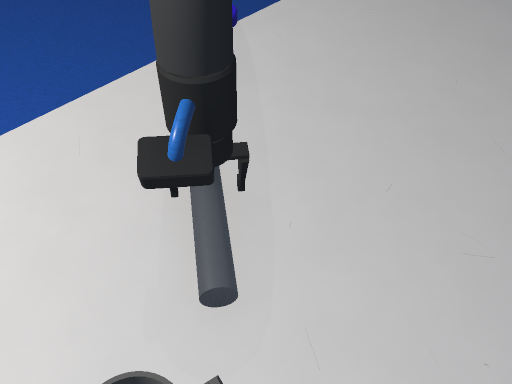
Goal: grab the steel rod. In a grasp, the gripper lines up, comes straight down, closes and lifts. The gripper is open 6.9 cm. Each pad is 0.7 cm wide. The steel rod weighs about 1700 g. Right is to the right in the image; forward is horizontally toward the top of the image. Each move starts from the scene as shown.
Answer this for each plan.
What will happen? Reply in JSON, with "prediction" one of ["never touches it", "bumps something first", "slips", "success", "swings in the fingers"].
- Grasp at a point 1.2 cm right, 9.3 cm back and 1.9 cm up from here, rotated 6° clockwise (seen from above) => {"prediction": "slips"}
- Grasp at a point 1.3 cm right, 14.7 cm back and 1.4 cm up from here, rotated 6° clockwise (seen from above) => {"prediction": "slips"}
